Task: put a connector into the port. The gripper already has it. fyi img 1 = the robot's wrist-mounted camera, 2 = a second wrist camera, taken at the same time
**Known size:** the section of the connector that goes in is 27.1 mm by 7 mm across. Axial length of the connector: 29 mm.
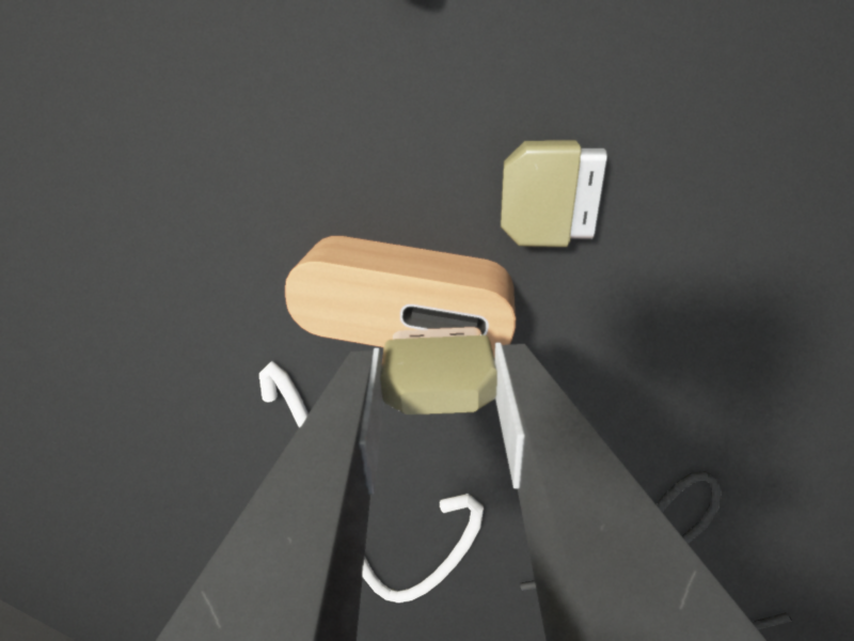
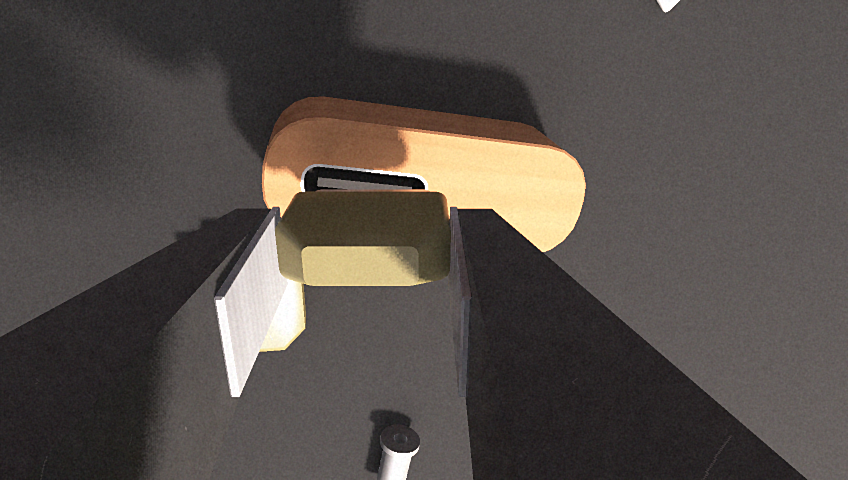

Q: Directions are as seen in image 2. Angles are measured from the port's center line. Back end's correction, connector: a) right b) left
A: a
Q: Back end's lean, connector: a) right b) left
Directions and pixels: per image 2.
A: b
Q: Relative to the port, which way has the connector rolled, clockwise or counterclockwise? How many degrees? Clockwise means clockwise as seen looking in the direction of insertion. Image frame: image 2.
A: 9.2° counterclockwise
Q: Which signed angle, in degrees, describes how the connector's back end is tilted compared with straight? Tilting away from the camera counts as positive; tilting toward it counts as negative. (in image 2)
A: -1.9°
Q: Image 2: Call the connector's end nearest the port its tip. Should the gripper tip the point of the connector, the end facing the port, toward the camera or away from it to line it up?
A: Toward the camera
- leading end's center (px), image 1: (437, 338)
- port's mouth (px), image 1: (443, 321)
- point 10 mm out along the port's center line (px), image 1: (440, 338)
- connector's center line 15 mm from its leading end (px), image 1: (438, 368)
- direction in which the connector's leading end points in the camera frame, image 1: [-0.02, -0.52, 0.86]
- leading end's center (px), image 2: (373, 204)
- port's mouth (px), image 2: (365, 187)
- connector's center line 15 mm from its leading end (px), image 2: (367, 233)
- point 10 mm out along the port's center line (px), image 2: (368, 203)
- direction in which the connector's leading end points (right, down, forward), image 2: [0.00, -0.41, 0.91]
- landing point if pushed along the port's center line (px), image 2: (370, 188)
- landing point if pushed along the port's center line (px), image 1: (440, 320)
